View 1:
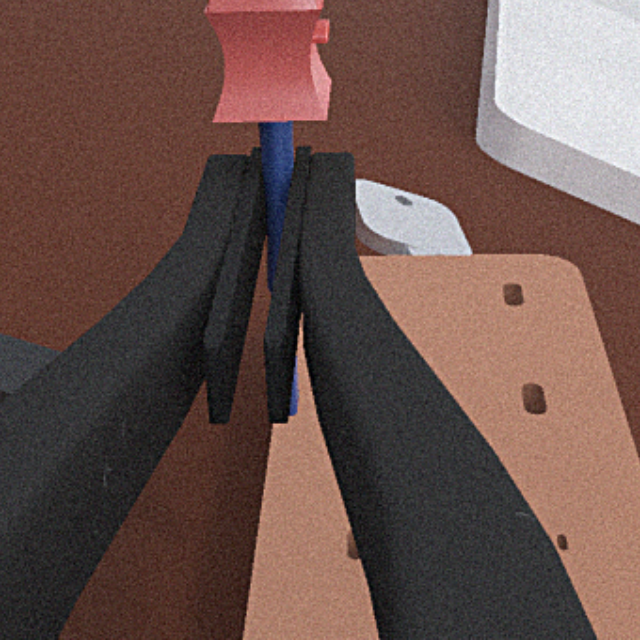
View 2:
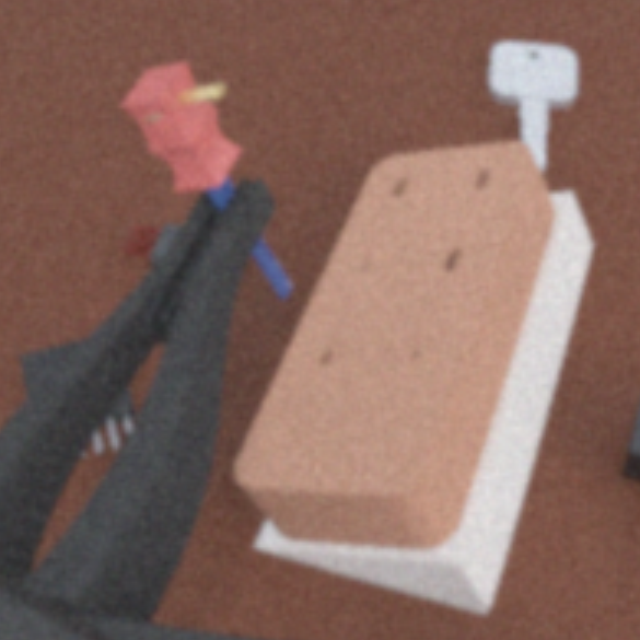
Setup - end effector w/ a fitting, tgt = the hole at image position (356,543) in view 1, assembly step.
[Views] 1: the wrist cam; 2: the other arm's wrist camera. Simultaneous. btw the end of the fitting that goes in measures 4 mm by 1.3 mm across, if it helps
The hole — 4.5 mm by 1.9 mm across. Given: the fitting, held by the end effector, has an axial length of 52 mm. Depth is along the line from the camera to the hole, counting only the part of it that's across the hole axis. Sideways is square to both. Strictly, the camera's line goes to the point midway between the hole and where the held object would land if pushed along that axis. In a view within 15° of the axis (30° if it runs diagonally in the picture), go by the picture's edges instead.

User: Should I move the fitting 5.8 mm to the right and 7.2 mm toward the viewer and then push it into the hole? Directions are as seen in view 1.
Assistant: Yes. It's already straight, so go ahead.
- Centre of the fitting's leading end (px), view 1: (291, 404)
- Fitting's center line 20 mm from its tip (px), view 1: (281, 223)
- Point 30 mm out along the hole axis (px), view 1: (349, 269)
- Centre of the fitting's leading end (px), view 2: (286, 292)
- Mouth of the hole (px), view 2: (326, 355)
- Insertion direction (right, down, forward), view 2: [0.39, 0.69, 0.61]
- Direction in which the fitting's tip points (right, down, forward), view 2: [0.40, 0.69, 0.61]
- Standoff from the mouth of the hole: 11.4 mm
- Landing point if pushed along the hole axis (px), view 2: (311, 330)
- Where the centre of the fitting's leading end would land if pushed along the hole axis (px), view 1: (296, 499)
